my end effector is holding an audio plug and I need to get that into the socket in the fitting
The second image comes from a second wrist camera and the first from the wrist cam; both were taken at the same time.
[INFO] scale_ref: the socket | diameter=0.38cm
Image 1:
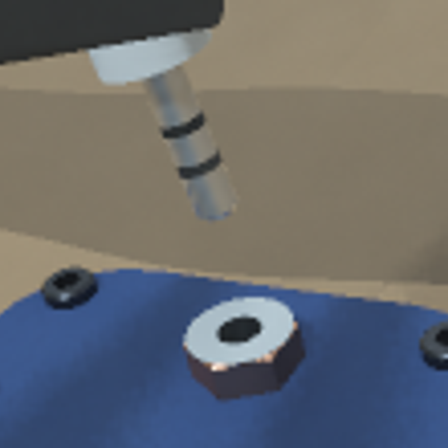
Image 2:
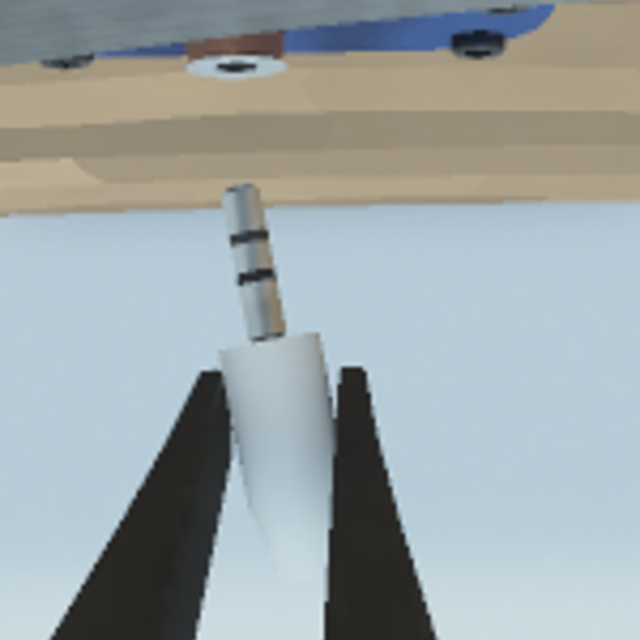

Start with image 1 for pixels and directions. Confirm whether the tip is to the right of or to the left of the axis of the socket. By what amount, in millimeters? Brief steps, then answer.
Tip at (219, 212), socket at (239, 330)
Gap along the axis ≈ 10.7 mm
Pushed straight in, it lands at (247, 320)
Its miss has a component of 9.9 px right
Scale that way ≈ 12.18 px/mm
Offset = 9.9 / 12.18 = 0.8 mm
Answer: 0.8 mm right
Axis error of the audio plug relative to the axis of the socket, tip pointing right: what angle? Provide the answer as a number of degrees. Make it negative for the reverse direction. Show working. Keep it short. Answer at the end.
Tip at (219, 212)
10 mm back along its center line: (173, 101)
If it were straight, that would be at (191, 101)
The difference has a component of 17.0 px left
At about 13.14 px/mm, that's 17.0 / 13.14 = 1.3 mm
Its tail end leans asin(1.3 / 10) = 7° that way, so its tip points right
Answer: 7
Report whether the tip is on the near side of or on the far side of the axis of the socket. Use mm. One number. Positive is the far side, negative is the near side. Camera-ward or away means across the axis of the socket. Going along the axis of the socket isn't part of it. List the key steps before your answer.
Image 1: tip at (219, 212), socket at (239, 330)
Image 2: tip at (239, 187), socket at (236, 66)
Let g be the gap along the axis, d the offset away from image 1's camera, and s the offset to the right in image 1
s ≈ 0.8 mm
In image 1 it looks 9.4 mm out along the axis: 0.82 g + 0.57 d = 9.4
In image 2 it looks 0.1 mm across the axis (right is positive): 0.64 d - 0.77 s = 0.1
Solving: g = 10.7 mm, d = 1.1 mm
Answer: 1.1
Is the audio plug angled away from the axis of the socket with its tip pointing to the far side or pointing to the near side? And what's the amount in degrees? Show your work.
If it were straight, the audio plug would be seen about 60° from end-on
It's seen about 66° from end-on
Its tail end leans 66 - 60 = 6° to the far side, so its tip points to the near side
Answer: 6° to the near side
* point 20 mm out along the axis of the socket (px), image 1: (184, 118)
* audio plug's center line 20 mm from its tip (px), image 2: (281, 408)
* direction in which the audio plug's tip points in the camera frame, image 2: [-0.19, -0.98, 0.00]
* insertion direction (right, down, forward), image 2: [-0.02, -1.00, 0.00]
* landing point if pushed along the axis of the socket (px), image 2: (237, 70)
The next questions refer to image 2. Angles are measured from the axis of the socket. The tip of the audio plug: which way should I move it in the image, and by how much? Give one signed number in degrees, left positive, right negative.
-10°
